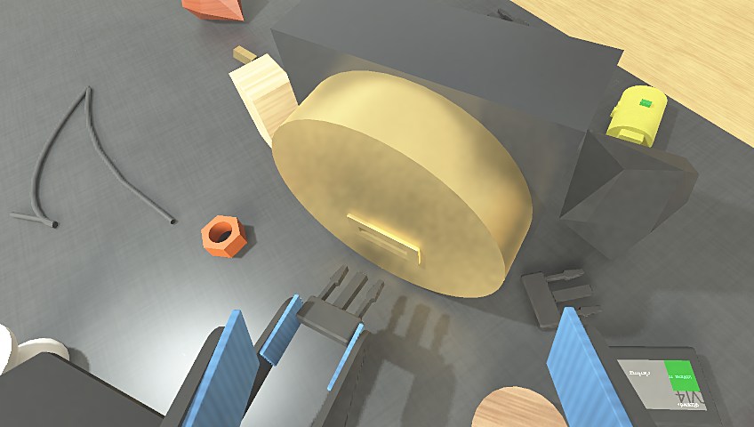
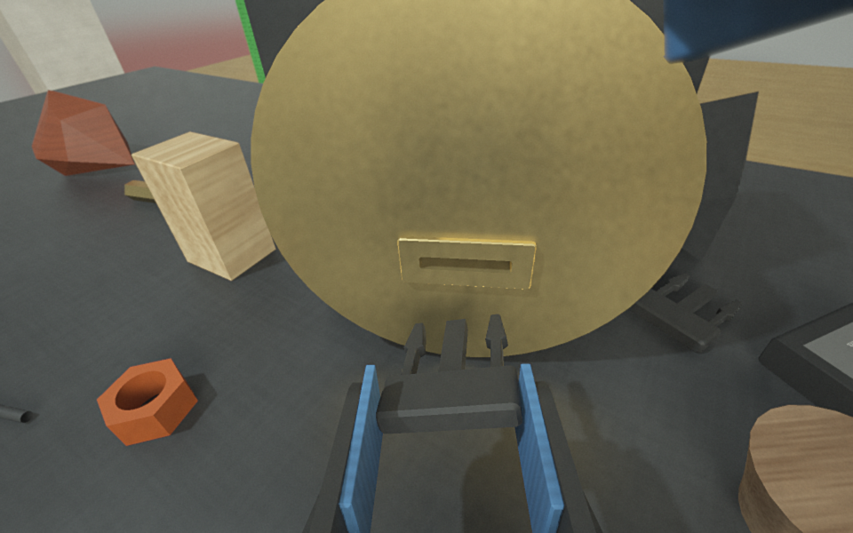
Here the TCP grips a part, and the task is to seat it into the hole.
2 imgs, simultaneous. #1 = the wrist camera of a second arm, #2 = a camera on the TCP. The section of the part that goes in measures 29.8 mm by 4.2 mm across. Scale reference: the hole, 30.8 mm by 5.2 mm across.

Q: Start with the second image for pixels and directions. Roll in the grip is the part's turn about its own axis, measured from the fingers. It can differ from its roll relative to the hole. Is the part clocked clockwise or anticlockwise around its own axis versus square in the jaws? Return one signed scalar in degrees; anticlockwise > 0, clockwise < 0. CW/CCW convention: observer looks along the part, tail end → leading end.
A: 11

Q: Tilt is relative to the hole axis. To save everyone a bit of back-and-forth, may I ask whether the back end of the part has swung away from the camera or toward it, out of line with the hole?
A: Toward

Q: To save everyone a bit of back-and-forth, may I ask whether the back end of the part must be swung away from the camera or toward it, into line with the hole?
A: Away

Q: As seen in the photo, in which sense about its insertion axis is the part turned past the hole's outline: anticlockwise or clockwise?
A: anticlockwise

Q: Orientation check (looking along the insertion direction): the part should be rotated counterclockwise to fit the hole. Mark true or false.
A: False

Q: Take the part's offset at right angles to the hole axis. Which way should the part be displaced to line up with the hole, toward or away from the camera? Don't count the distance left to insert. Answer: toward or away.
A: toward

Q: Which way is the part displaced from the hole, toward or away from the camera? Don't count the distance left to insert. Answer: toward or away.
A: away
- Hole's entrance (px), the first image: (382, 240)
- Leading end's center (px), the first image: (363, 274)
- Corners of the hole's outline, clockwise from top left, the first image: (358, 226), (406, 251), (407, 255), (359, 230)
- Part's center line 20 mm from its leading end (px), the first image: (342, 303)
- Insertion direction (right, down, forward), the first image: [0.52, -0.75, 0.40]
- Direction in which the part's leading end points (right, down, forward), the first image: [0.52, -0.64, 0.56]
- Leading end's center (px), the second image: (457, 324)
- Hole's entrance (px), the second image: (464, 265)
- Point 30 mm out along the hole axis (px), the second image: (457, 332)
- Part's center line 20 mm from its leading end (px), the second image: (452, 368)
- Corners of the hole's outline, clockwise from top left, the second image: (418, 256), (512, 261), (511, 273), (419, 268)
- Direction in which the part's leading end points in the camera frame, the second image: [0.14, -0.45, 0.88]
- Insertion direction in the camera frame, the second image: [0.14, -0.62, 0.77]
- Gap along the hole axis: 20 mm
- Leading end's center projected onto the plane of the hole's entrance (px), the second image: (462, 282)
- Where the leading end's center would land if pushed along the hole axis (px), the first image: (382, 246)

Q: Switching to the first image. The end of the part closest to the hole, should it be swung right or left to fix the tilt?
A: It should be swung left.

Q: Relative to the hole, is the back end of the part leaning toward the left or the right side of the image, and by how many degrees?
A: Toward the left side, 3 degrees
